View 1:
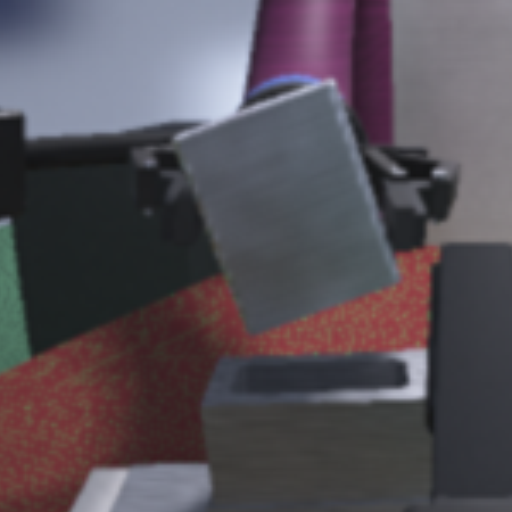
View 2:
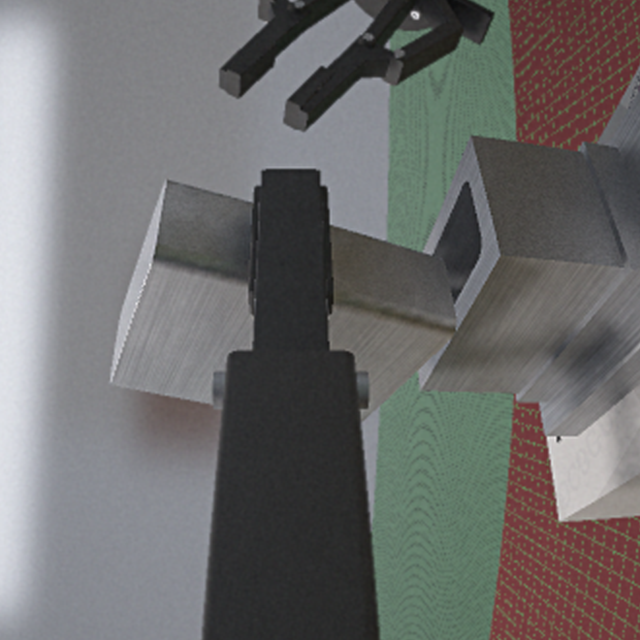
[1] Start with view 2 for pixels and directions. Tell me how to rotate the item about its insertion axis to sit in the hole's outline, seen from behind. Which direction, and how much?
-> Clockwise, 5 degrees

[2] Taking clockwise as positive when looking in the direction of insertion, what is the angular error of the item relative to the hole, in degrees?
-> -5°

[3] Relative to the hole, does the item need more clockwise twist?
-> Yes.

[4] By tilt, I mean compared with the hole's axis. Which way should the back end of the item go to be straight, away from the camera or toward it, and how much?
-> Away from the camera, 14 degrees.

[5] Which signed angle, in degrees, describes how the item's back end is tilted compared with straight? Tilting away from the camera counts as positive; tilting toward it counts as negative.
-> -14°

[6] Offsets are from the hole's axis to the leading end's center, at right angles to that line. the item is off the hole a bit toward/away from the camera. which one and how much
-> toward, 12.1 mm

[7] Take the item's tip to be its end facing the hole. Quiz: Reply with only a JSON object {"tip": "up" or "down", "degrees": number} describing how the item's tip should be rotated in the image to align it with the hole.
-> {"tip": "up", "degrees": 10}

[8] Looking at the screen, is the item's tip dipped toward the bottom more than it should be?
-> Yes

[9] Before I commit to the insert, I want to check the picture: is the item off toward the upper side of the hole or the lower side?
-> It's off toward the lower side in the picture.

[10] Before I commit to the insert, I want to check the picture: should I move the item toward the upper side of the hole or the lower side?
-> Move it toward the upper side in the picture.
